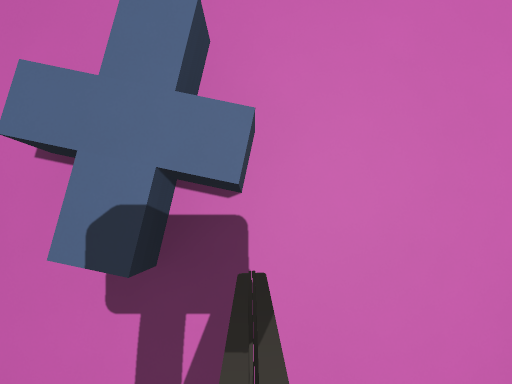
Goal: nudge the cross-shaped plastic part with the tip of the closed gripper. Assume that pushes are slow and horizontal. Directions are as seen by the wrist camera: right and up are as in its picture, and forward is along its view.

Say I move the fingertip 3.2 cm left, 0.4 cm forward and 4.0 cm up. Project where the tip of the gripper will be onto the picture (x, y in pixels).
(149, 148)

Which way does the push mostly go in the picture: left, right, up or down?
up

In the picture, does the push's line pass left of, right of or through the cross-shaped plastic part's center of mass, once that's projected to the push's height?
Through it

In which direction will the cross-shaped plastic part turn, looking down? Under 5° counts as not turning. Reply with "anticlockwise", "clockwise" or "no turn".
no turn
